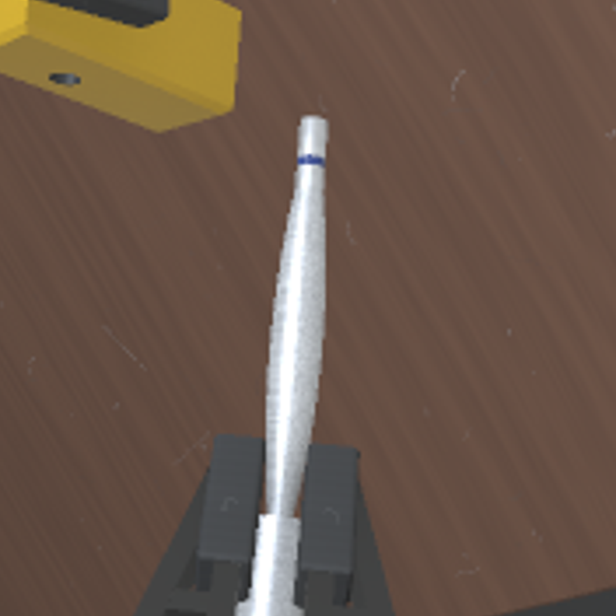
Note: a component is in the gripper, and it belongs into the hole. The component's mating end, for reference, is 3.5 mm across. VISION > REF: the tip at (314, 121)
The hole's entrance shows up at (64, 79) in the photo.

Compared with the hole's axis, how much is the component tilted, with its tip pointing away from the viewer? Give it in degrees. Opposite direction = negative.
0
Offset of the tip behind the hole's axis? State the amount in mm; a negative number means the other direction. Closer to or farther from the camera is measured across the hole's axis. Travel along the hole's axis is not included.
-0.7
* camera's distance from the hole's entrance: 17.3 cm
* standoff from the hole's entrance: 2.7 mm
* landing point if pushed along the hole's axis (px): (315, 102)
